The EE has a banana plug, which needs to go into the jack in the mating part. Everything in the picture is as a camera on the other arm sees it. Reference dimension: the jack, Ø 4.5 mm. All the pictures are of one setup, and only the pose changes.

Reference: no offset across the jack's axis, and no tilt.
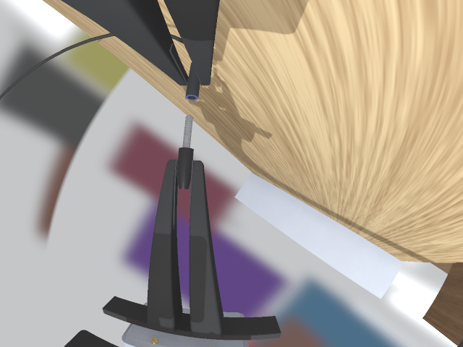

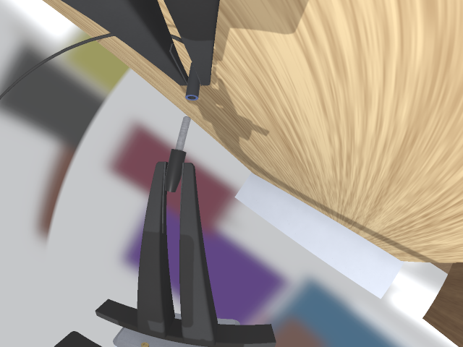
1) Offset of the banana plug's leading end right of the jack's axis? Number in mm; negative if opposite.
-1.0

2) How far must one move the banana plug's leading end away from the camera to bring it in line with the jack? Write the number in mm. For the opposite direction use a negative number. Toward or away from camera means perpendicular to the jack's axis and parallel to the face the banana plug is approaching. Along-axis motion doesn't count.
3.2
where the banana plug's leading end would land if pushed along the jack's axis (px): (190, 95)
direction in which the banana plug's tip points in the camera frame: [0.20, -0.98, 0.04]

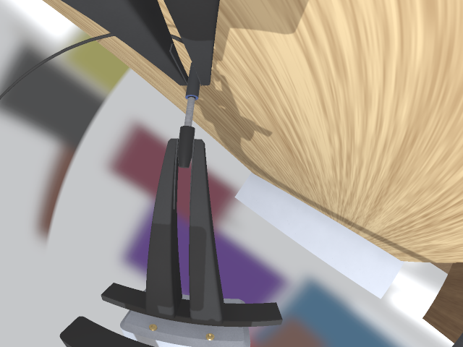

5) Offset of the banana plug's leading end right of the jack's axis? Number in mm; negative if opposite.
-0.1

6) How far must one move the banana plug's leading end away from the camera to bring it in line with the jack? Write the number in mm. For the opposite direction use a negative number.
-0.1

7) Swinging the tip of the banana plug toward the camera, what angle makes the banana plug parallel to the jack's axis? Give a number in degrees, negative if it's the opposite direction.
3
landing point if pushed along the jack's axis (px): (191, 97)
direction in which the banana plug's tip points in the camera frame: [0.05, -1.00, 0.09]
